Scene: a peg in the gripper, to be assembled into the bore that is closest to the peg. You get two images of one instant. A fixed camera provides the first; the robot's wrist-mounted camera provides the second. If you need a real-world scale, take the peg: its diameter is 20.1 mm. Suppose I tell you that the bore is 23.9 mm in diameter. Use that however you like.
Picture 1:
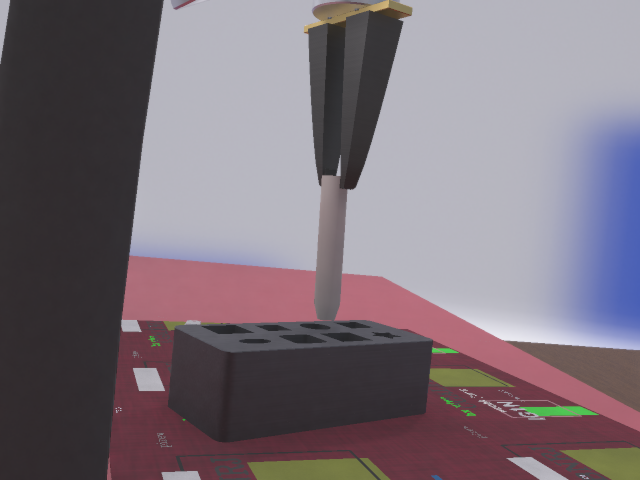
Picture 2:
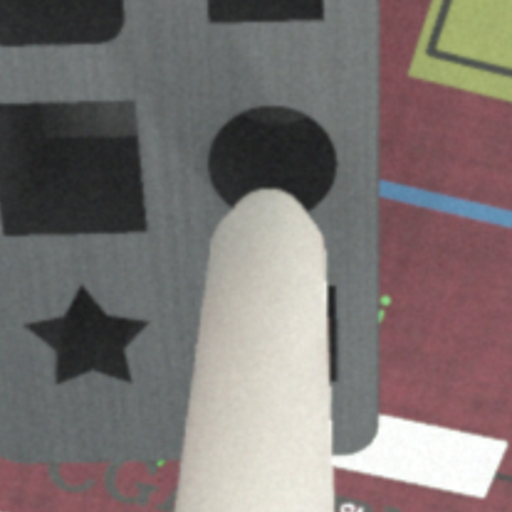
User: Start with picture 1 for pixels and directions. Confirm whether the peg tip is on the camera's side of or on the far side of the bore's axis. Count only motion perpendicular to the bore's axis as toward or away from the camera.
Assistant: far side

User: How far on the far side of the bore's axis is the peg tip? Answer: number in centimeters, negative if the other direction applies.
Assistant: 0.47

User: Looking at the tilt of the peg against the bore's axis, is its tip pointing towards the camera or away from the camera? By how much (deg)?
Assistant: away, 1°

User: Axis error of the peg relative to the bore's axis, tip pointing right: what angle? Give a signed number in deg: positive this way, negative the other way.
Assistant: 2
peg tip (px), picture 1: x=326, y=318
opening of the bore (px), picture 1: x=315, y=326
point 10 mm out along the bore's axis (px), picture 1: x=316, y=313
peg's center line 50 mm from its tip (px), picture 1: x=330, y=254
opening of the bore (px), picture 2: x=272, y=164
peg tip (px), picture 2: x=268, y=222
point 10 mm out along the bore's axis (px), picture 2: x=271, y=189
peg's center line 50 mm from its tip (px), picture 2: x=261, y=369
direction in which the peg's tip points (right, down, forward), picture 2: [0.00, -0.43, 0.90]
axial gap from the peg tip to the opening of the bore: 0.58 cm
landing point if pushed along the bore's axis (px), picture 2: x=269, y=207
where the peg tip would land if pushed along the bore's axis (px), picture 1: x=325, y=326
